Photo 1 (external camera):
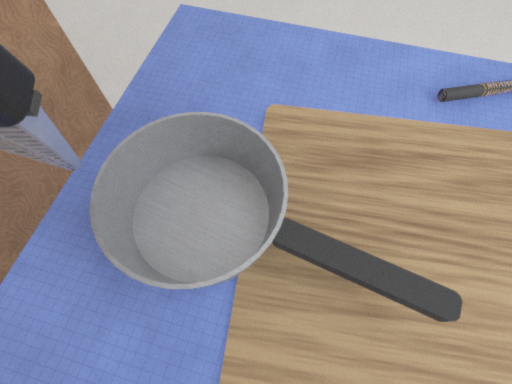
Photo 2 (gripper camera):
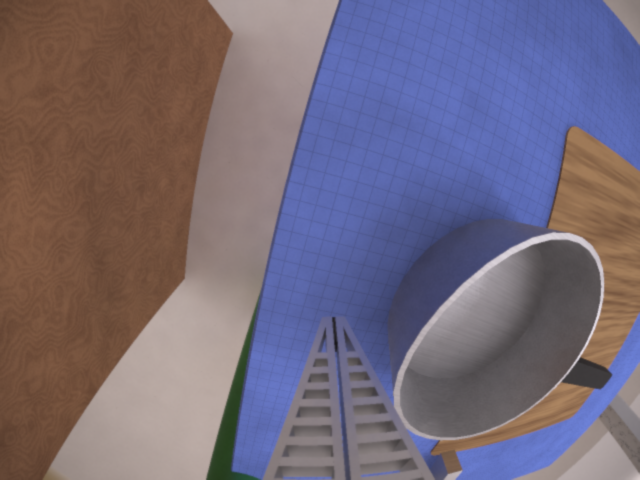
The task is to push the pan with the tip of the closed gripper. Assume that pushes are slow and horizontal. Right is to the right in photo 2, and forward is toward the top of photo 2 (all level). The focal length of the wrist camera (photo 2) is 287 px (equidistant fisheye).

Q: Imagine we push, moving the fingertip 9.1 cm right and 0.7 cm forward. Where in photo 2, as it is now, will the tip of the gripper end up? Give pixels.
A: (495, 298)

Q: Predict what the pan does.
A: It slides, and turns clockwise by about 20° (seen from above).

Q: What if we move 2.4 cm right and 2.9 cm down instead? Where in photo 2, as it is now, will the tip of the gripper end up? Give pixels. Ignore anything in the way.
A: (370, 291)

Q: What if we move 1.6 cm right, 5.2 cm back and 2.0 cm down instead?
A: (353, 366)
